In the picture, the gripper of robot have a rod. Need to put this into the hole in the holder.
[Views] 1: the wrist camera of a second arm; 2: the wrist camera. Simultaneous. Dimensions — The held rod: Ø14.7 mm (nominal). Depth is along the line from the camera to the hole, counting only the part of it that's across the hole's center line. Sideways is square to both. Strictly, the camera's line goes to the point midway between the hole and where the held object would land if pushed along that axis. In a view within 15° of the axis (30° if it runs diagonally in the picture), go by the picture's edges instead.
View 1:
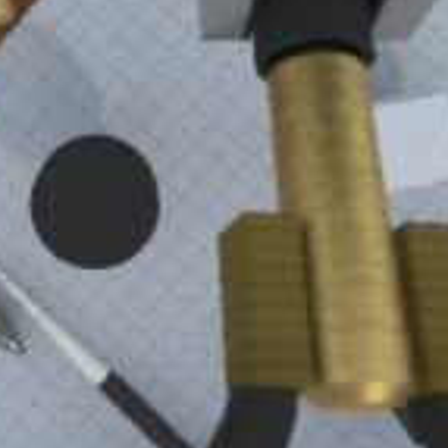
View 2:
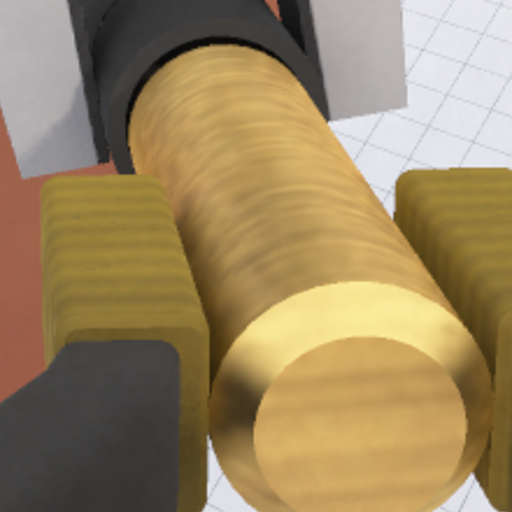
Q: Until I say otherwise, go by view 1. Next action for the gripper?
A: It's lined up and straight, so guide it straight in.
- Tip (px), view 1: (314, 64)
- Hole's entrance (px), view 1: (314, 63)
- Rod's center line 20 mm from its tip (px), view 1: (330, 190)
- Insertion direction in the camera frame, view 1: [0.01, -0.89, 0.45]
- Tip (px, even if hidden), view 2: (217, 125)
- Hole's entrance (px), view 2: (217, 124)
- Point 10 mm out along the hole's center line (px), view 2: (237, 167)
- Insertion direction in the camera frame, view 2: [0.01, -0.24, 0.97]
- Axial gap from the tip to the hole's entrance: 0 mm
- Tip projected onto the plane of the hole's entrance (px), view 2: (217, 124)
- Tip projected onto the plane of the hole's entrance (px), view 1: (314, 63)
